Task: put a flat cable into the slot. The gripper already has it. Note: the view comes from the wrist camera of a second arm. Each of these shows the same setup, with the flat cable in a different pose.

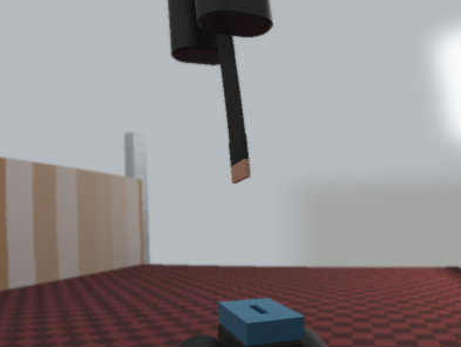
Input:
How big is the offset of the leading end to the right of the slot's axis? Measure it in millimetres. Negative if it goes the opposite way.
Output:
-3.9
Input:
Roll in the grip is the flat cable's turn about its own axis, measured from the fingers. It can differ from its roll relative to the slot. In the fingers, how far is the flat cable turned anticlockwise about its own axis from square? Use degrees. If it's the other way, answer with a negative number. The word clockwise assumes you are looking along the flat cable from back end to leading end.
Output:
0

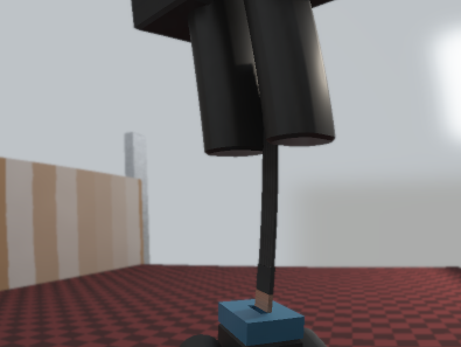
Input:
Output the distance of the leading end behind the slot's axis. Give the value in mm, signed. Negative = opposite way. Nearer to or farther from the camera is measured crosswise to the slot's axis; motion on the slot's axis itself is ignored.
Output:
-1.9
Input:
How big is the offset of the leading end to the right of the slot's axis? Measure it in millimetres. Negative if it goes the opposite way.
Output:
+1.0
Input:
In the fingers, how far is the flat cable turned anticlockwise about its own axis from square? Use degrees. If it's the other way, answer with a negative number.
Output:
-29

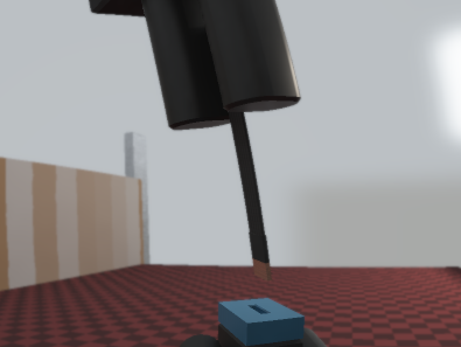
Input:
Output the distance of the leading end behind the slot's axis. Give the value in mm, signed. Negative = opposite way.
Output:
-1.9
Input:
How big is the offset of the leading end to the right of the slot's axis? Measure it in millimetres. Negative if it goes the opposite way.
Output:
+0.8
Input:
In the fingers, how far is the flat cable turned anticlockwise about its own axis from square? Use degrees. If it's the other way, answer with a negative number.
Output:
-25

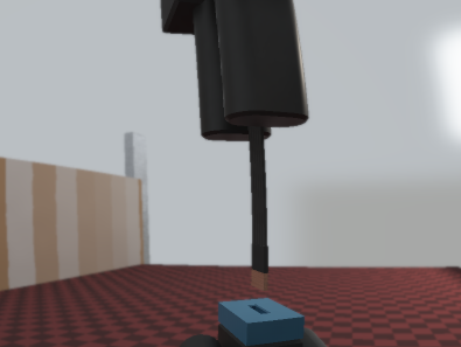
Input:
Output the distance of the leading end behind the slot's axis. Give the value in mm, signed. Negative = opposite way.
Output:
0.0
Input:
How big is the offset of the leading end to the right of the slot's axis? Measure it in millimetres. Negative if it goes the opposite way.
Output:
0.0
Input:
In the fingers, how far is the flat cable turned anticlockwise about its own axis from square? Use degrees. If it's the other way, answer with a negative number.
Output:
0

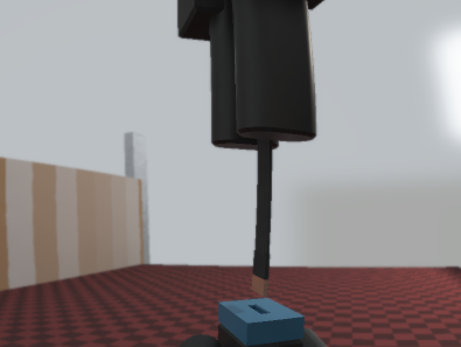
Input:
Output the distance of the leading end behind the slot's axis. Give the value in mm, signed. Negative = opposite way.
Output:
+4.6
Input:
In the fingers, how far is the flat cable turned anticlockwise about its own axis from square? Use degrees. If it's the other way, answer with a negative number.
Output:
0

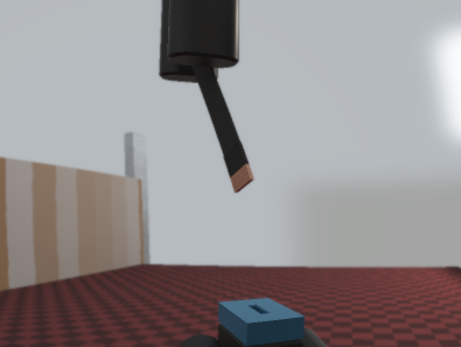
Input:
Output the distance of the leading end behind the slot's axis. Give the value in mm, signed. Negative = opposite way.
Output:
+2.9
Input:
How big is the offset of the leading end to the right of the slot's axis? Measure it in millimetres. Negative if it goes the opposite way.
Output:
-3.3
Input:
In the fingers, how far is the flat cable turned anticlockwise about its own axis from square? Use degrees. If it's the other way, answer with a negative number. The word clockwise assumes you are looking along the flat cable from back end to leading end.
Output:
+22

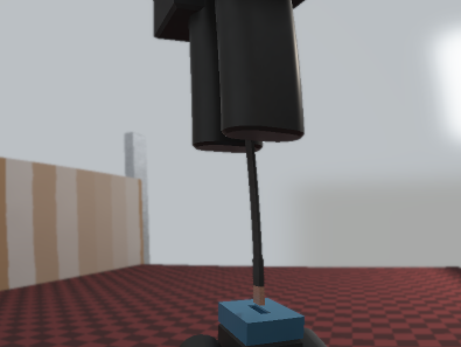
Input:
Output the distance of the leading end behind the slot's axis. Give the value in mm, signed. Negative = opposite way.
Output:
-4.7
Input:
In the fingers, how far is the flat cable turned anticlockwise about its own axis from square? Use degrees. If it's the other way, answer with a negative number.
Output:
-17

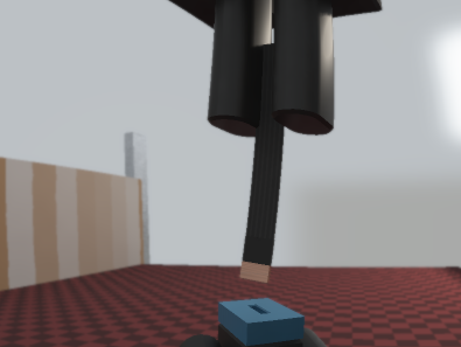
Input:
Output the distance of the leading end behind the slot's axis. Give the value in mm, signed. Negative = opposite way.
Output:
+1.5
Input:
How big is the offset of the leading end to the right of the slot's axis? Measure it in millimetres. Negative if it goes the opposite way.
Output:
-1.2
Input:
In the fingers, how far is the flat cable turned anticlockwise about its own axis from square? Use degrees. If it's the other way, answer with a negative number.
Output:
+5
